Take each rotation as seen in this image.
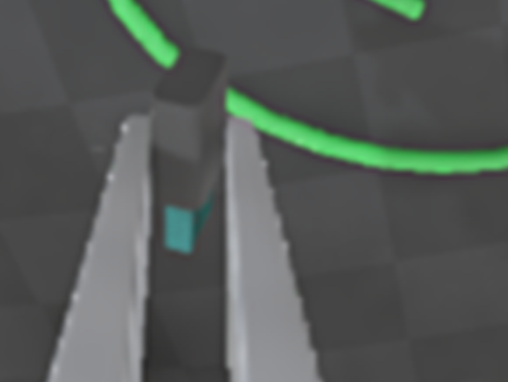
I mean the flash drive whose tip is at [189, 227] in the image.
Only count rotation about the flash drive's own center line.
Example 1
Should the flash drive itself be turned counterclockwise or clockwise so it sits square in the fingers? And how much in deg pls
counterclockwise, 19°
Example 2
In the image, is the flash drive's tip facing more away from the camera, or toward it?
away
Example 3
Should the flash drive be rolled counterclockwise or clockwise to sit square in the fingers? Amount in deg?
counterclockwise, 19°
